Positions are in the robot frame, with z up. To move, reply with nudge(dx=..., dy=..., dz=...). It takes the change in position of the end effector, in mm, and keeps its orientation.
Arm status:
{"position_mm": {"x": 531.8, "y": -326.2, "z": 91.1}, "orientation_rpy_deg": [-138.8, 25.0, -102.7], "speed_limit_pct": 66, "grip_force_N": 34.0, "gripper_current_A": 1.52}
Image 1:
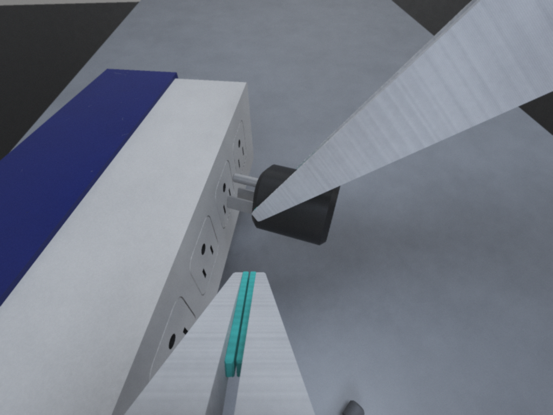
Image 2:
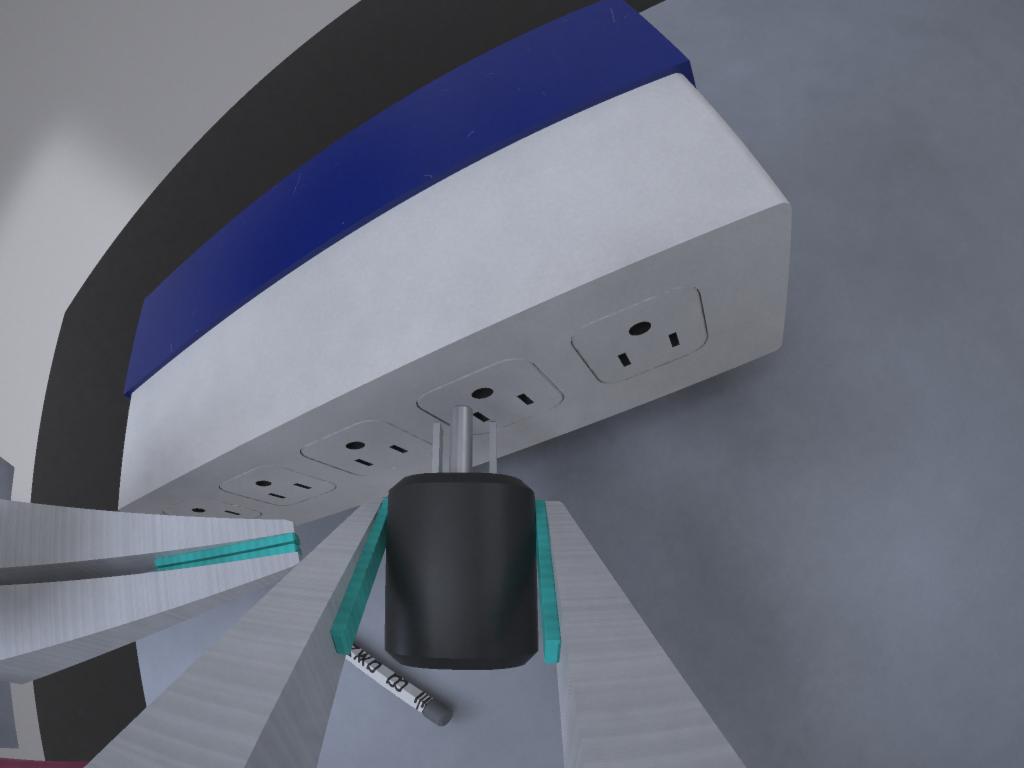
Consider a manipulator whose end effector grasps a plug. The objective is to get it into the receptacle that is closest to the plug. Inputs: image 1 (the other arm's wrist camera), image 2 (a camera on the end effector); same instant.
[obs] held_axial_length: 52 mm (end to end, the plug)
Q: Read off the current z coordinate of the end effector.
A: 91.1
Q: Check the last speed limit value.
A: 66%
